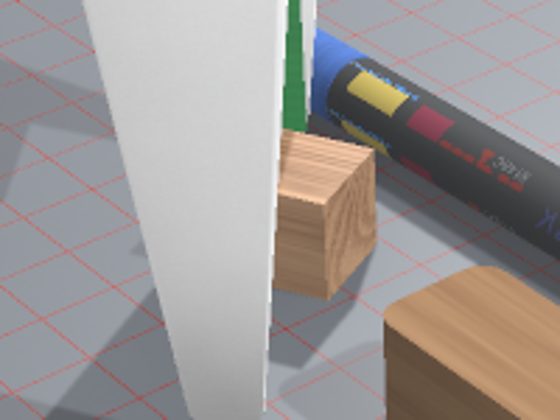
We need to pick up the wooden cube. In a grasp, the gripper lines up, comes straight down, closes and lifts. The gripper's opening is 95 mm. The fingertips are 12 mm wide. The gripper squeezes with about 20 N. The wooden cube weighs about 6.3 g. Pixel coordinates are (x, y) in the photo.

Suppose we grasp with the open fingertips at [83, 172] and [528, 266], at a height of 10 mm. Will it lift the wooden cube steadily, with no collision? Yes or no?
Yes
